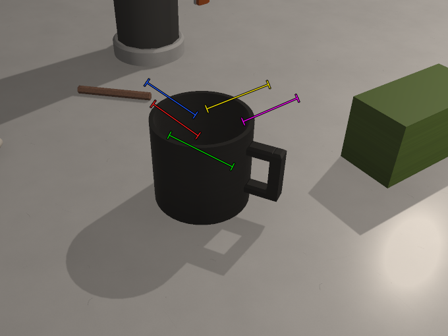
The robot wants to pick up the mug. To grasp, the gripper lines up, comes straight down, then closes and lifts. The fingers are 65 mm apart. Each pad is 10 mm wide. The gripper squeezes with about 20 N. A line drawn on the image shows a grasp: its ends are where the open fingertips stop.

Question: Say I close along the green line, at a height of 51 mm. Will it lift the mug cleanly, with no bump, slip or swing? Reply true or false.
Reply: false
